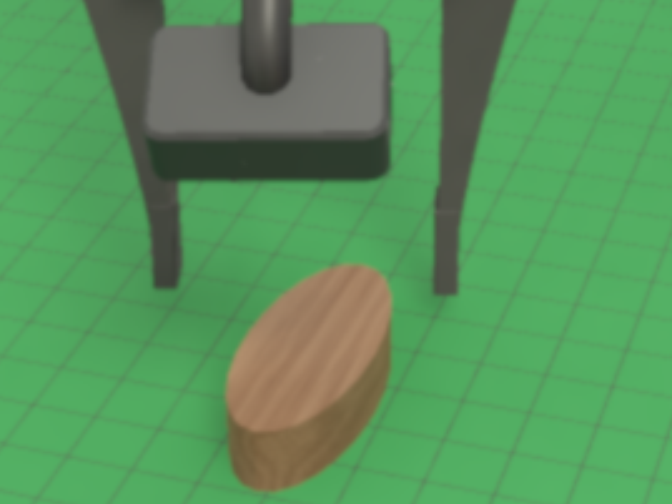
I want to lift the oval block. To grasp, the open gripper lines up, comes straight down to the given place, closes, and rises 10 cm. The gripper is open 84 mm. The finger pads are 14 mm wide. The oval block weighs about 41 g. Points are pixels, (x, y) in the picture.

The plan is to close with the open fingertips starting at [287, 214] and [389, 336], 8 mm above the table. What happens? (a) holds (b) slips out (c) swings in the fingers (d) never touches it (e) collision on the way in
e
